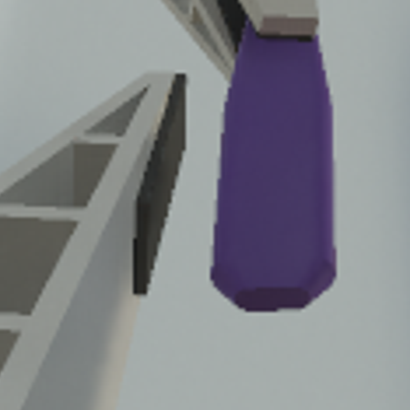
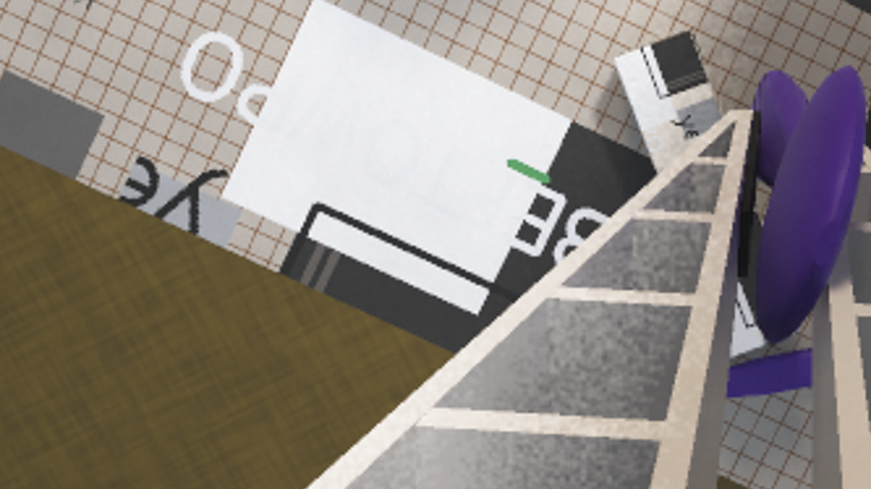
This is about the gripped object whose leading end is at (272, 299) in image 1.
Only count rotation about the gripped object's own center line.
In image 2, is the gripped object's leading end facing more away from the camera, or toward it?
Away
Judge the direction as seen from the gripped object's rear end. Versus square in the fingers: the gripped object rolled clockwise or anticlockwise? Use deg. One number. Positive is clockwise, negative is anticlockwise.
15.1
